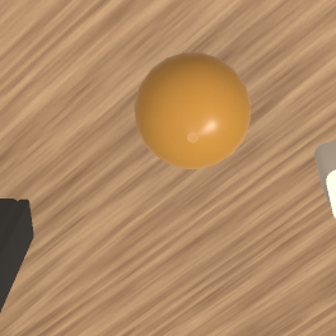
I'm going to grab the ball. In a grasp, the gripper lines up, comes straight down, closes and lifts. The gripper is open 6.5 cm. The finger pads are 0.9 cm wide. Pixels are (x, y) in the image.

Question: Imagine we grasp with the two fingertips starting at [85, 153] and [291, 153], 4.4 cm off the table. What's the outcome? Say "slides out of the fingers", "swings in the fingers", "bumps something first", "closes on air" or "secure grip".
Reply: closes on air
